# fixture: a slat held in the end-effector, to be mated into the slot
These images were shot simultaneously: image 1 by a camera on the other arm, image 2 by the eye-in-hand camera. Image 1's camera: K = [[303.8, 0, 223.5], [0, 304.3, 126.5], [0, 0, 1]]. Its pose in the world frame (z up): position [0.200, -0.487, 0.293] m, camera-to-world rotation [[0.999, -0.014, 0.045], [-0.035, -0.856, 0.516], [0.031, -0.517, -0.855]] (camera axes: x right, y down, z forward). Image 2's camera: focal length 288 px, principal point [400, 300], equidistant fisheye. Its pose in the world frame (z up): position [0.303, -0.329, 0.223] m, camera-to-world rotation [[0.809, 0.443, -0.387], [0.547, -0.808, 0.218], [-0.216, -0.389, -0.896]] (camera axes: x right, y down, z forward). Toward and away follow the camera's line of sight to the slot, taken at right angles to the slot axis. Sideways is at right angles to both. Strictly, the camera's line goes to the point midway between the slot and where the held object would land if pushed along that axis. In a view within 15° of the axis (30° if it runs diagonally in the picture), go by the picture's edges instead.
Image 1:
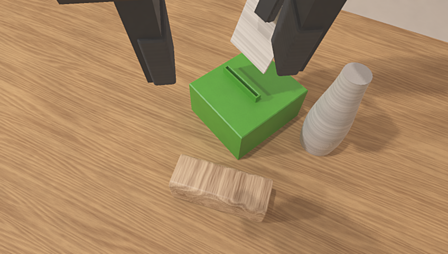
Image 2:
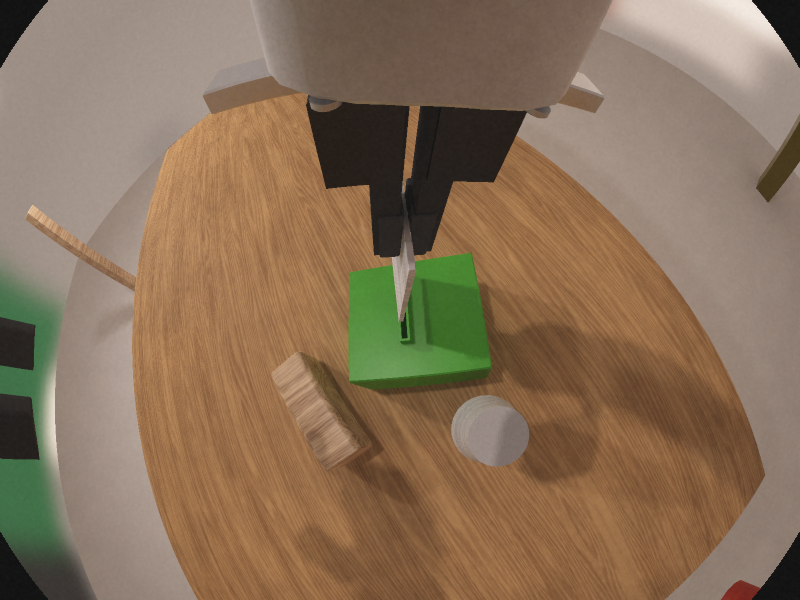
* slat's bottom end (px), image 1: [247, 56]
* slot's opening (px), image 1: [241, 80]
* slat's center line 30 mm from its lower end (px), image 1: [260, 30]
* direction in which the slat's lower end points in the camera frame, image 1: [-0.30, 0.56, 0.77]
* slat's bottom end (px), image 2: [396, 280]
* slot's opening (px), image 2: [402, 303]
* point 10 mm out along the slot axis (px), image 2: [398, 297]
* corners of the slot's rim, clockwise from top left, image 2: [397, 271], [402, 270], [407, 337], [401, 338]
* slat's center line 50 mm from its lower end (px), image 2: [401, 233]
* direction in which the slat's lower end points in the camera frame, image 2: [-0.05, 0.30, 0.95]
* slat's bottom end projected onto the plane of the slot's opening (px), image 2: [407, 302]
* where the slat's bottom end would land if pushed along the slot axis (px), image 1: [244, 79]

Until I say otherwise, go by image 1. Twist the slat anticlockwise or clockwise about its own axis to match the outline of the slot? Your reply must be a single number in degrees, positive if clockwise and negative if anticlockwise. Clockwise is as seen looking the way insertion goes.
2.4

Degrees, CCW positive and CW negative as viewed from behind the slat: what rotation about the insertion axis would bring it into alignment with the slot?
-2.4°

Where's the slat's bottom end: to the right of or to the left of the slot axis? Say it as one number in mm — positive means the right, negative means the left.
2.3

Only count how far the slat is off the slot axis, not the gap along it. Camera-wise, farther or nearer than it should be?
Farther

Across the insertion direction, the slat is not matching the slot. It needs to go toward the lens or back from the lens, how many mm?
Toward the lens, 2.4 mm.

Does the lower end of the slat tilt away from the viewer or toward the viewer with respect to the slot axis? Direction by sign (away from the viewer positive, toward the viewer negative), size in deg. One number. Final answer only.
-6.5

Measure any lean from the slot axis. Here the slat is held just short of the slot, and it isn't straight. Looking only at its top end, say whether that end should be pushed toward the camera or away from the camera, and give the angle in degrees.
Toward the camera, 6.5°

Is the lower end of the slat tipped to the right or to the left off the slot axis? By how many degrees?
left, 15.1°

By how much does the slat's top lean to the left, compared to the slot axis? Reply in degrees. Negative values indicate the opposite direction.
-15.1
